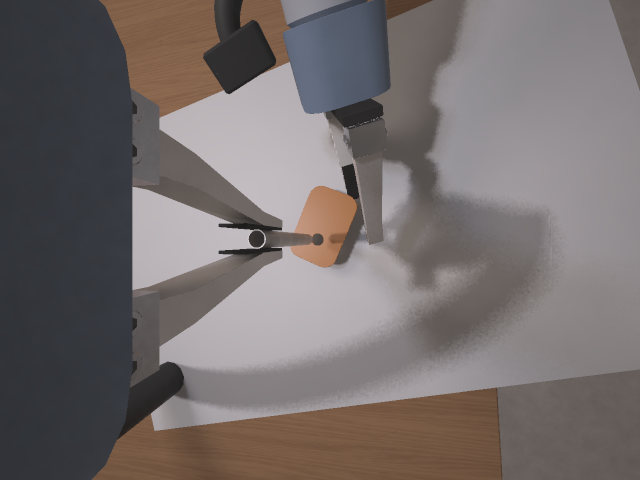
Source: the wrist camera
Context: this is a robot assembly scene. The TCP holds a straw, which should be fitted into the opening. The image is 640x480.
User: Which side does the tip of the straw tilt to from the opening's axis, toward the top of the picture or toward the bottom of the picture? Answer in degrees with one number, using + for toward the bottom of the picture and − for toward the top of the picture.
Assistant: 0
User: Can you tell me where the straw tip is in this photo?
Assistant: (307, 239)
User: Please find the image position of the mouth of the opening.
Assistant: (317, 239)
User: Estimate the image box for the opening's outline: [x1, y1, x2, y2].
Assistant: [311, 233, 323, 245]
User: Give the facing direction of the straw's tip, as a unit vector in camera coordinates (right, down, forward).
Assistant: [0.20, 0.00, 0.98]
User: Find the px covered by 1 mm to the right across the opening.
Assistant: 0.9
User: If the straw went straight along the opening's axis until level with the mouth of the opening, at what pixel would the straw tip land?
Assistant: (317, 239)
